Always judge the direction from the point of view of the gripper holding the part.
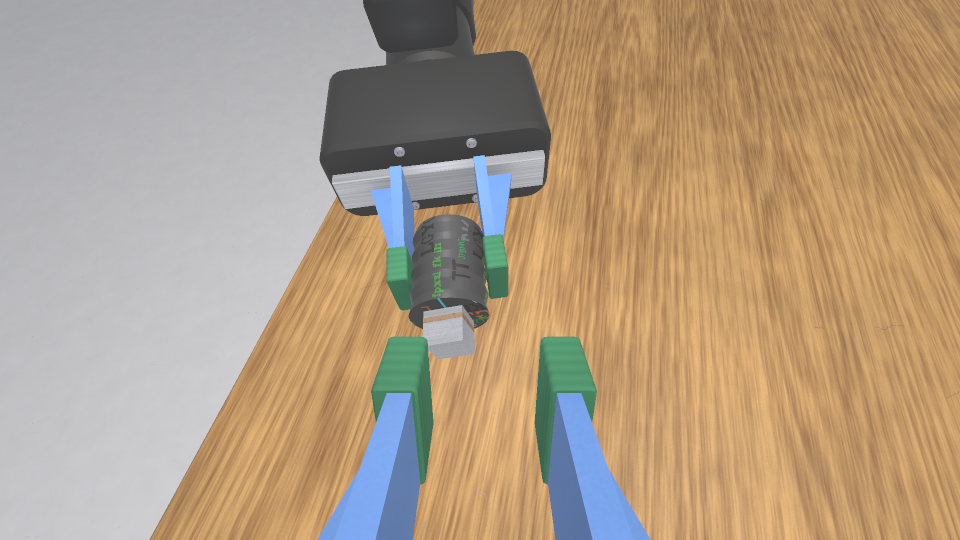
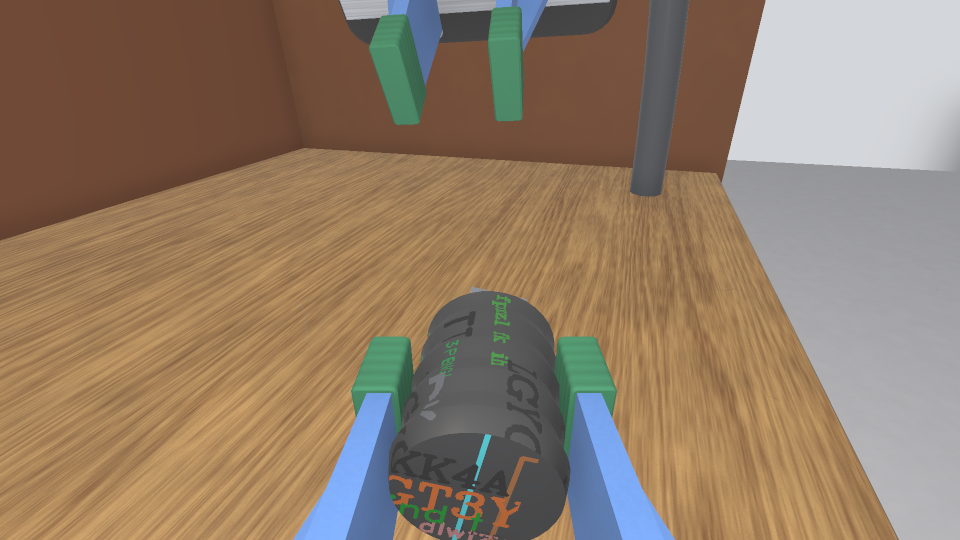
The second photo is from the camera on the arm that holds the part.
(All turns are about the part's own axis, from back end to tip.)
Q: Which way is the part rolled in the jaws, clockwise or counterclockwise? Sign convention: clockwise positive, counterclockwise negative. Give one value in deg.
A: 13
